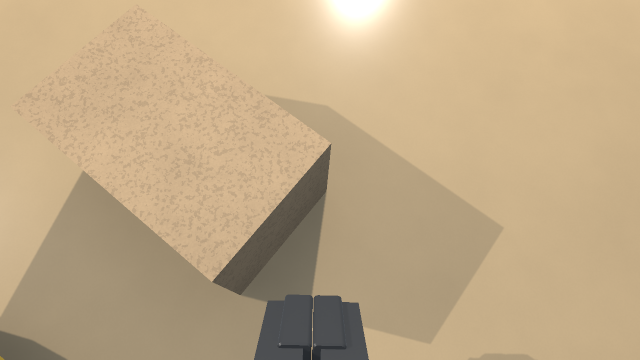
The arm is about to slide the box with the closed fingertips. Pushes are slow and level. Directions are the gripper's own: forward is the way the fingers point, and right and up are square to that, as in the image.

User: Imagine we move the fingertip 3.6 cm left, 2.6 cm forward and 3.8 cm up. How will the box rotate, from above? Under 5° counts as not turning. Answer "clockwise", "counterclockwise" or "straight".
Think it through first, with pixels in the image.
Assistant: The push goes from (312, 325) to (221, 196).
In the image, it goes mostly up.
The center of mass is at (190, 154). Projected to the push's height, it's at (175, 133).
The push's line passes through the center of mass.
Pushing up, through the center of mass, slides it with almost no turn.
Answer: straight

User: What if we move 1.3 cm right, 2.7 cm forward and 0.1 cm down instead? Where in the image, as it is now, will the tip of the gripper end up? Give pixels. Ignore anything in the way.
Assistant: (344, 289)
